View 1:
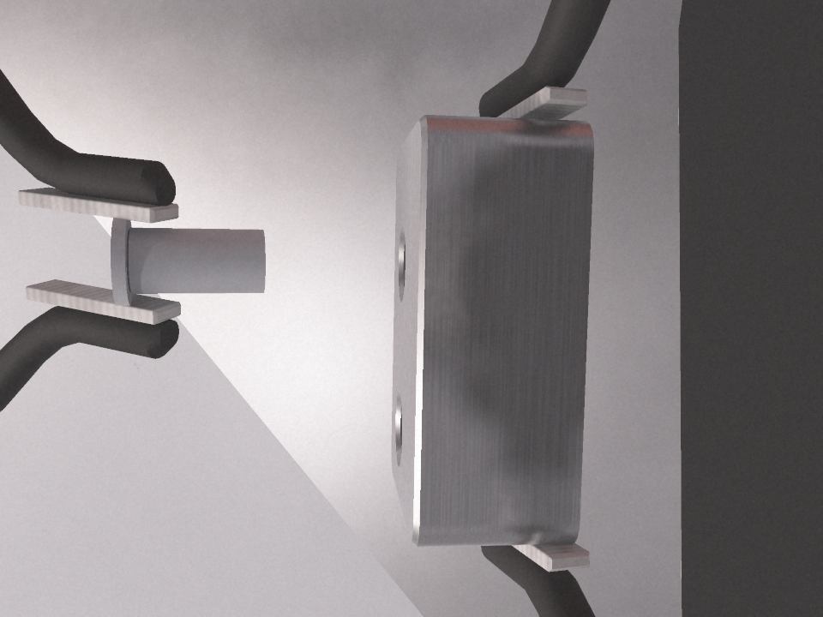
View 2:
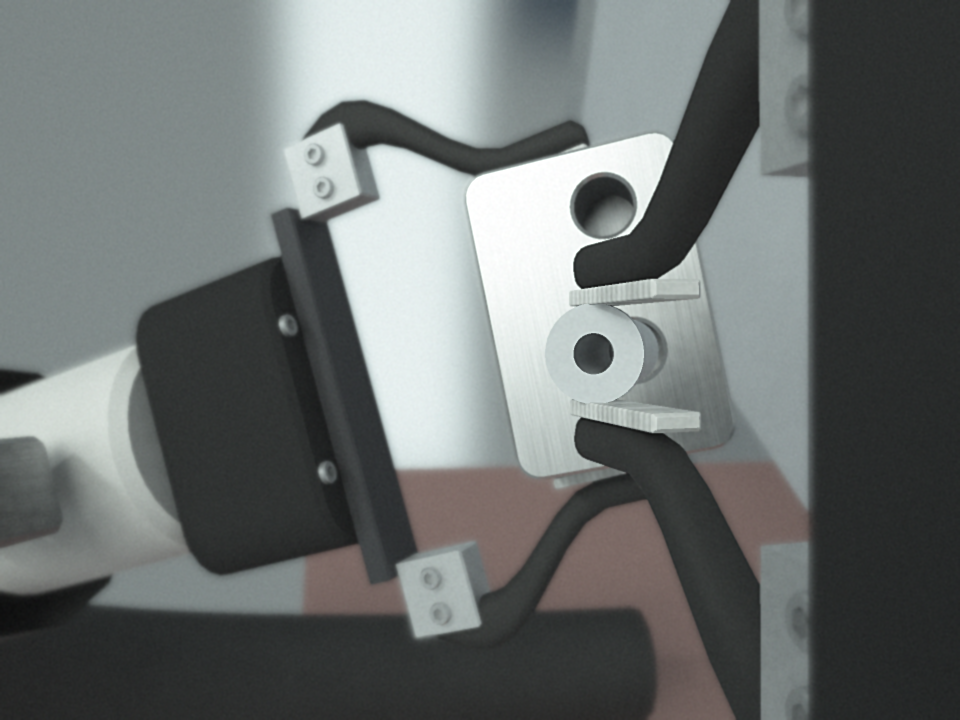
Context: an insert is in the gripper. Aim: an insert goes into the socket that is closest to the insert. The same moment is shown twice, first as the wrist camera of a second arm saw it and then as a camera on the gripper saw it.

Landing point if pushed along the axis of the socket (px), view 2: (632, 351)
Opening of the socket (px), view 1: (401, 264)
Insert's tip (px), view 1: (263, 261)
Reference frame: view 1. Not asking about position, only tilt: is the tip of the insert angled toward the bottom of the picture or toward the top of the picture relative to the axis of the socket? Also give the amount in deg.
1° up
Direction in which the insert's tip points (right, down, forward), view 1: [0.97, -0.01, 0.26]
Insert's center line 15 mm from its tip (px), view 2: (605, 352)
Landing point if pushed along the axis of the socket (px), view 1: (401, 263)
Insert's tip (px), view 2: (626, 350)
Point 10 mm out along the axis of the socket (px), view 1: (341, 263)
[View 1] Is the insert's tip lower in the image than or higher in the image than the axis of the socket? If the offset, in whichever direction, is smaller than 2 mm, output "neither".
neither
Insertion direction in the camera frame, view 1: [0.99, 0.01, 0.10]
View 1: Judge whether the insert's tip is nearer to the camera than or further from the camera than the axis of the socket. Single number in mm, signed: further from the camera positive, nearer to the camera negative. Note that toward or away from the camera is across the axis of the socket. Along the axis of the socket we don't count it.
-0.2
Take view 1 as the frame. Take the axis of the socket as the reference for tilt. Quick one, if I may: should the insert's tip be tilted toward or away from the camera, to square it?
Toward
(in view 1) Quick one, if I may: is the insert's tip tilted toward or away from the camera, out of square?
Away
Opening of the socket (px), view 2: (632, 350)
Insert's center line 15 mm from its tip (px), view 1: (167, 260)
